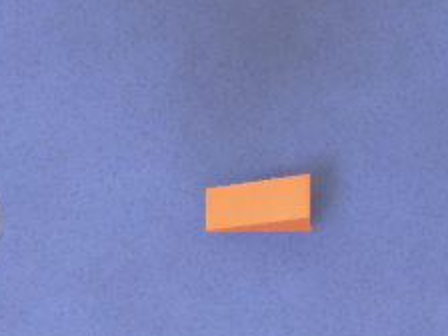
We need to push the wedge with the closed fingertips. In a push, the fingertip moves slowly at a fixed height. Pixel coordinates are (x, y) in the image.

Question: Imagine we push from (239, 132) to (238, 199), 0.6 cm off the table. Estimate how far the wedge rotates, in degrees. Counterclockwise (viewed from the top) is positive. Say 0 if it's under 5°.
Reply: 34
